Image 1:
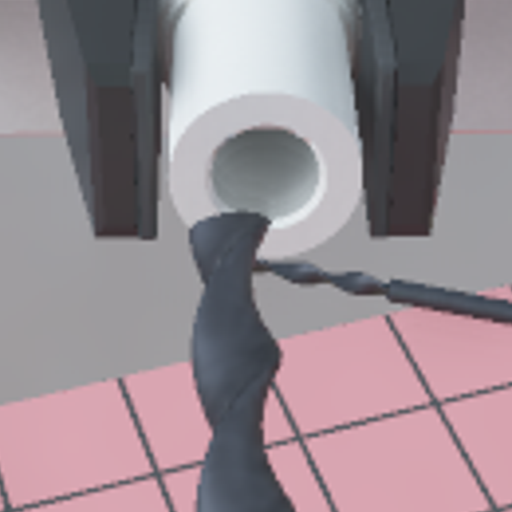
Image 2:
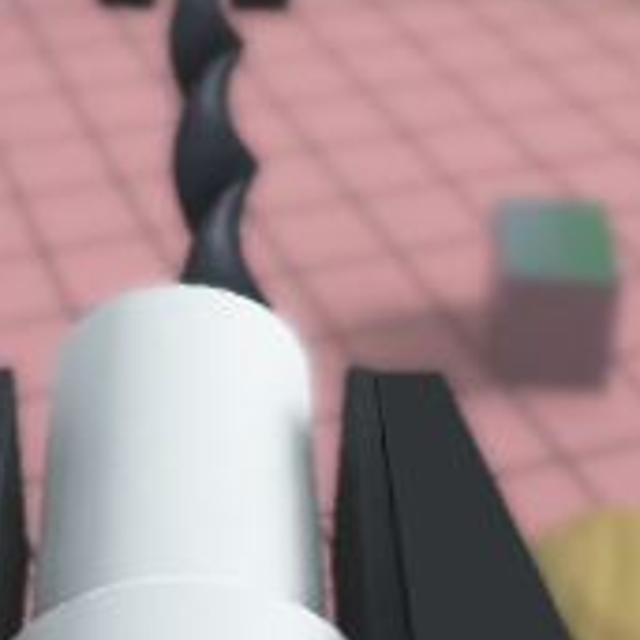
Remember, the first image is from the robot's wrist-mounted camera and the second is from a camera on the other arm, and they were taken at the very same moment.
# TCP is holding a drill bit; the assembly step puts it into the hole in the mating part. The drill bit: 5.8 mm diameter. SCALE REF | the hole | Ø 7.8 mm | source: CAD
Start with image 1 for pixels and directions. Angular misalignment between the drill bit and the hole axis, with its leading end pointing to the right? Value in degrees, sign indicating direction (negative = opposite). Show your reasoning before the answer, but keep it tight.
Leading end at [229, 227]
20 mm back along its center line: [240, 420]
If it were straight, that would be at [232, 412]
The difference has a component of 7.9 px to the right
At about 16.73 px/mm, that's 7.9 / 16.73 = 0.5 mm
Its back end leans asin(0.5 / 20) = 1° that way, so its leading end points to the left
Final answer: -1
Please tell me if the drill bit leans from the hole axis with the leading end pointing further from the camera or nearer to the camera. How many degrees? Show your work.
Leading end at [229, 227]
20 mm back along its center line: [240, 420]
If it were straight, that would be at [232, 412]
The difference has a component of 8.3 px further from the camera
At about 12.93 px/mm, that's 8.3 / 12.93 = 0.6 mm
Its back end leans asin(0.6 / 20) = 2° that way, so its leading end points nearer to the camera
Final answer: nearer, 2 deg
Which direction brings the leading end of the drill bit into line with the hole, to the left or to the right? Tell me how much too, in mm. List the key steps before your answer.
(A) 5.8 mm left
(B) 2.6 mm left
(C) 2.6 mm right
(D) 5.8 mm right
Leading end at [229, 227], hole at [265, 178]
Gap along the axis ≈ 6.0 mm
Pushed straight in, it lands at [228, 181]
Its miss has a component of 37.0 px to the left
Scale that way ≈ 14.02 px/mm
Offset = 37.0 / 14.02 = 2.6 mm
Final answer: C
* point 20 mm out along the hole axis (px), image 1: [273, 347]
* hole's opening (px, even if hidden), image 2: [179, 380]
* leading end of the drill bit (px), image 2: [225, 307]
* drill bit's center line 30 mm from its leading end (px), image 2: [206, 30]
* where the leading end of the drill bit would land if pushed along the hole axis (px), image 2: [228, 383]
